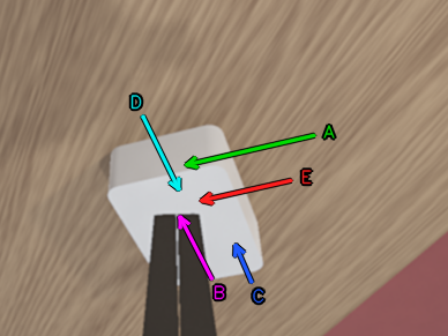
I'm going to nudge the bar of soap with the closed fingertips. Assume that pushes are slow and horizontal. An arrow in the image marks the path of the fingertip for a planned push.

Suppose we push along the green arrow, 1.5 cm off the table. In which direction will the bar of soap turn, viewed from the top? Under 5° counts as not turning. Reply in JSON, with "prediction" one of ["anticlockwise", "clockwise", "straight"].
{"prediction": "anticlockwise"}
